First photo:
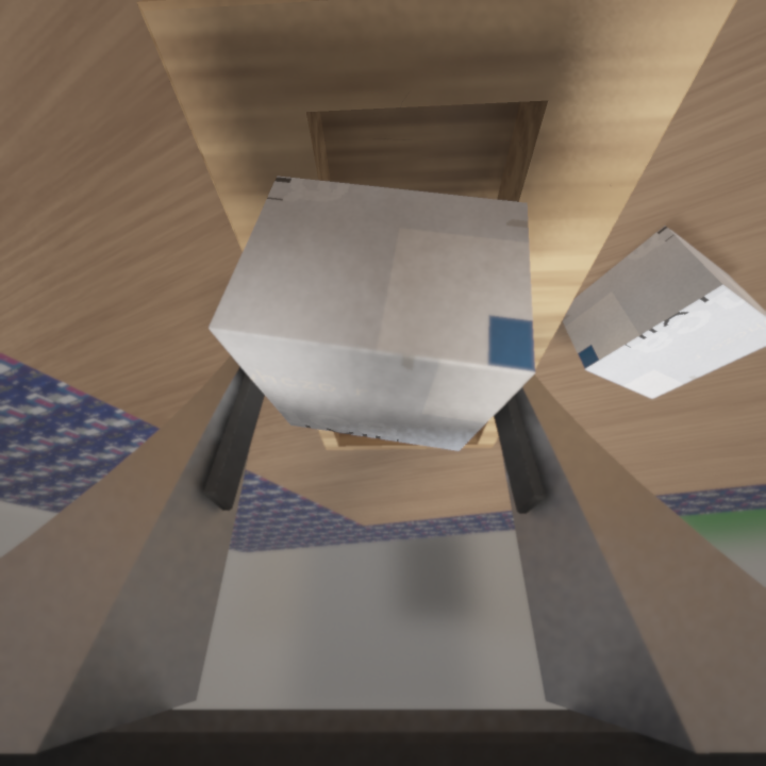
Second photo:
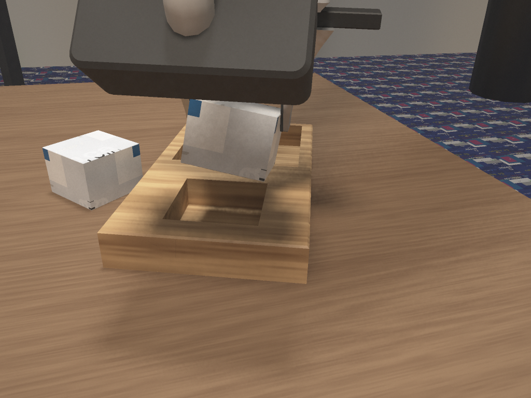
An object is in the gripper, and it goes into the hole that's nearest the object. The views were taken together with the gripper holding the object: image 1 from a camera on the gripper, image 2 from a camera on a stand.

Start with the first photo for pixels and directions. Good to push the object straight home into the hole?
No. Swing the object's back end 10 deg right and 10 deg closer to the camera, pivoting on its leading end. Twist it 3 deg counterclockwise, as seen from its back end. Shift the object 6.2 mm right. Then guide it straight in.
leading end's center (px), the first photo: [394, 277]
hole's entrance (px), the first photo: [419, 224]
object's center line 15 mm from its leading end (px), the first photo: [383, 340]
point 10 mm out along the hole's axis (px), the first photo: [422, 248]
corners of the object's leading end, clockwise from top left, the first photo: [277, 174], [527, 201], [465, 339], [319, 320]
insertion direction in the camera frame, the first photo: [0.00, -0.81, 0.59]
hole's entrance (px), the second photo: [219, 199]
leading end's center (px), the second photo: [231, 163]
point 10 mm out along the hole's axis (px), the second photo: [218, 181]
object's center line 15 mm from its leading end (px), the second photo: [236, 132]
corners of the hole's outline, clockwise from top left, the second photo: [186, 178], [267, 183], [258, 225], [162, 219]
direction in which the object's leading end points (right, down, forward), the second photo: [-0.20, 0.93, 0.30]
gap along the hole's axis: 19.7 mm
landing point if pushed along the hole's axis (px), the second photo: [231, 200]
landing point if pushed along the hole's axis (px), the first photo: [393, 226]
